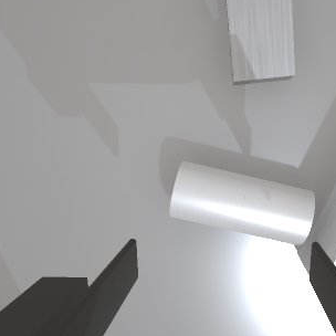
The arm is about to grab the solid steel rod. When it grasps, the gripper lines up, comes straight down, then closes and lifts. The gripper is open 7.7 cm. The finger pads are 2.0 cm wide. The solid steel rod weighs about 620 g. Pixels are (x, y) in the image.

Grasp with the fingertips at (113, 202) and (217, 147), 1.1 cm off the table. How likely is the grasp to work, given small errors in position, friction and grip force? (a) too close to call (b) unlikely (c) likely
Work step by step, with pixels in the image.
Way in: clear.
The fingers overlap it by 2.5 cm from their tips.
They only catch its edge, so the first finger pushes it aside.
Answer: b
